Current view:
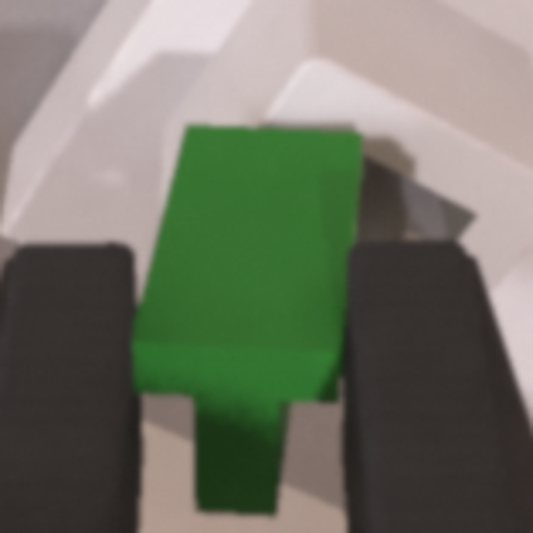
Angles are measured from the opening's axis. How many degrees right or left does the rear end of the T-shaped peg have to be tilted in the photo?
5° right.

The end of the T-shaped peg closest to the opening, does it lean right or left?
It leans right.

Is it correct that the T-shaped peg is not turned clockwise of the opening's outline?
Yes

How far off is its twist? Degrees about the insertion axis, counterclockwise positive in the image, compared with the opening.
+31

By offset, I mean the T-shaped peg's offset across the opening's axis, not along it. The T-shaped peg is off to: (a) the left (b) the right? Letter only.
a

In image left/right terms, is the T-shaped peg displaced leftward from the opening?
Yes

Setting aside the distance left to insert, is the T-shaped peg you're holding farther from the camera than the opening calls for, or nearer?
Nearer

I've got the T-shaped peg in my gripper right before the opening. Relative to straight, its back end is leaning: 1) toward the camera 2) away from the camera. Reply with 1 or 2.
1

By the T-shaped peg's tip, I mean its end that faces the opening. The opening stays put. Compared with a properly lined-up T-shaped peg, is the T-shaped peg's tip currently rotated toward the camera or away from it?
The tip is rotated 4° away from the camera.

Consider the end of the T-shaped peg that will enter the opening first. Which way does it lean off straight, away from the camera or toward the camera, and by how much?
Away from the camera, 4°
